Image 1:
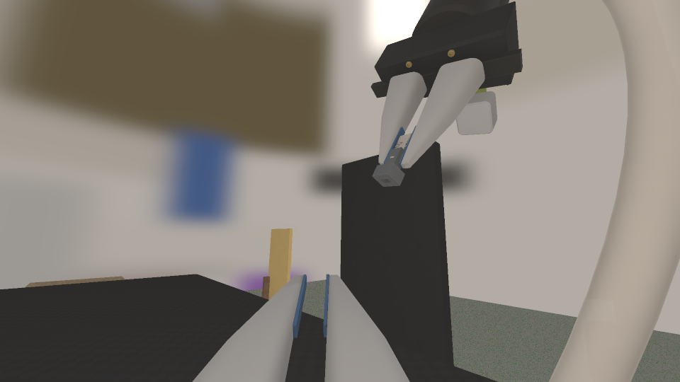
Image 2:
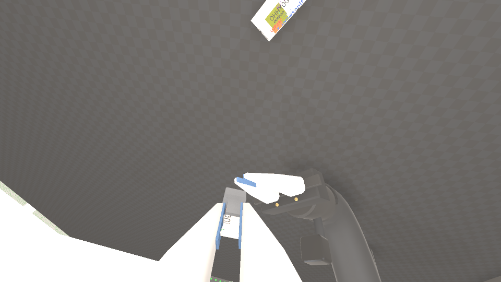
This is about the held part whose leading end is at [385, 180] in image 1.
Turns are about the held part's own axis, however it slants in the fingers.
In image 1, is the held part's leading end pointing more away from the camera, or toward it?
toward
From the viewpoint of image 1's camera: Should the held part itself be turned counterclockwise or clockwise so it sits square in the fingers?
clockwise
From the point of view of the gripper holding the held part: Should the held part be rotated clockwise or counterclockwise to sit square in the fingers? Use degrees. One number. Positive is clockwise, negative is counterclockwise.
-14
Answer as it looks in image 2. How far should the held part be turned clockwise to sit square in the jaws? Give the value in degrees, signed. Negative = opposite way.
-14
